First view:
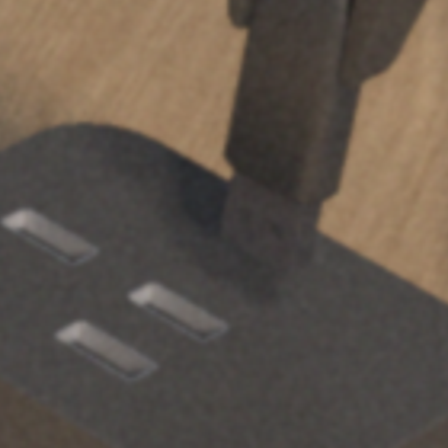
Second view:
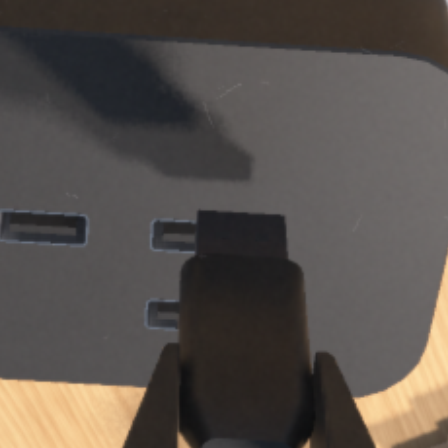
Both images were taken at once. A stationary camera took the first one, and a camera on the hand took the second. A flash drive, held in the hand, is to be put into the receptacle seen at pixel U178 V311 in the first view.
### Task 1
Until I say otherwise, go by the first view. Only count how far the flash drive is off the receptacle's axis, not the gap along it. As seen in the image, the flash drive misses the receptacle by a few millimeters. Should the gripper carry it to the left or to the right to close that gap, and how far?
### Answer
To the left, 9.4 mm
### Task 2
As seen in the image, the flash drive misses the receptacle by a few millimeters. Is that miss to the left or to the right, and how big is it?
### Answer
To the right, 9.4 mm
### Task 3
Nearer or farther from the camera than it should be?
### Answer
farther
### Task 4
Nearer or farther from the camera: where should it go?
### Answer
nearer
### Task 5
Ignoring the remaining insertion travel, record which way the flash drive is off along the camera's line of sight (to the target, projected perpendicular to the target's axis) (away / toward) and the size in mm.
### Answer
Away, 4.7 mm
